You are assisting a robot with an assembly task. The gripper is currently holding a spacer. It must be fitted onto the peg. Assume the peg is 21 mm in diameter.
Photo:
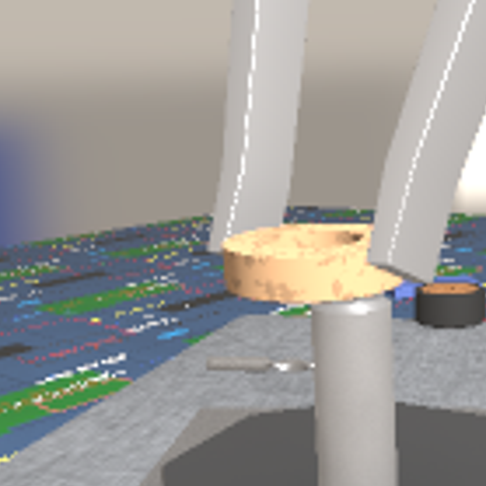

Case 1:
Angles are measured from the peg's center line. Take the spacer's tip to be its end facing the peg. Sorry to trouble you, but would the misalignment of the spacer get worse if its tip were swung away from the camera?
Yes

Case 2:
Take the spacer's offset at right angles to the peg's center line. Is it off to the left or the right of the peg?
left

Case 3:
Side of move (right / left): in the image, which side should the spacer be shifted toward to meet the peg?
Right

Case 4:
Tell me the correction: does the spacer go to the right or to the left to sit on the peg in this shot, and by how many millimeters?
To the right, 9 millimeters
